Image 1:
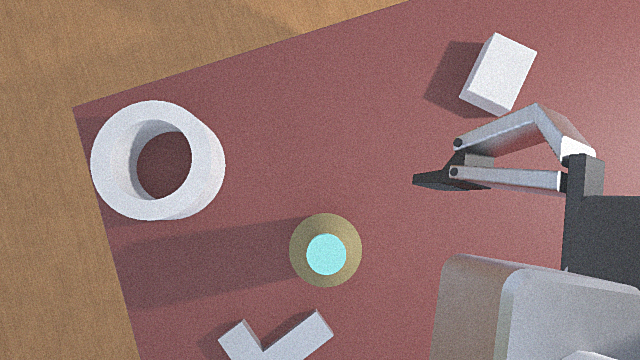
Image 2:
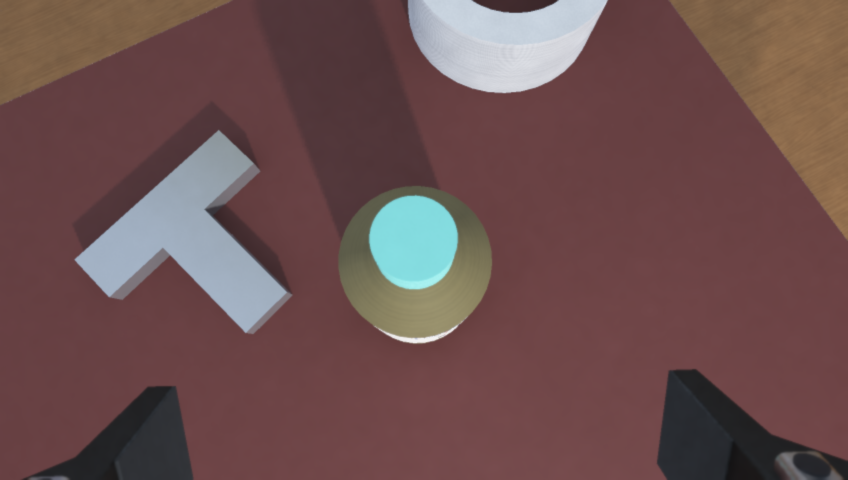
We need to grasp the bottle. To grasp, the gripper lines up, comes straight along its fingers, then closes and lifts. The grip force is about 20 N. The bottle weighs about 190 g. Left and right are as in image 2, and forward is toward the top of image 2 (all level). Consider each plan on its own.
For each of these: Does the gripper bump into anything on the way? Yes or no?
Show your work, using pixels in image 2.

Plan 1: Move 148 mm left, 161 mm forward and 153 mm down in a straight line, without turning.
Path of the gripper's tip: (424, 425) to (162, 91)
Height above the table: 165 mm to 12 mm
After 76 mm, a finger hits the bottle at (450, 261).
Answer: Yes

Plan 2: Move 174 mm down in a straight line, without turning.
Path of the gripper's tip: (424, 425) to (423, 384)
Height above the table: 165 mm to -9 mm
After 161 mm, a finger hits the table at (316, 409).
Answer: Yes

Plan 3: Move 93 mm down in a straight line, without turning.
Path of the gripper's tip: (424, 425) to (423, 395)
Height above the table: 165 mm to 72 mm
Nothing is in the way.
Answer: No

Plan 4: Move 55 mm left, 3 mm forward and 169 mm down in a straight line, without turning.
Path of the gripper's tip: (424, 425) to (320, 378)
Height above the table: 165 mm to -4 mm
After 169 mm, a finger hits the table at (216, 402).
Answer: Yes
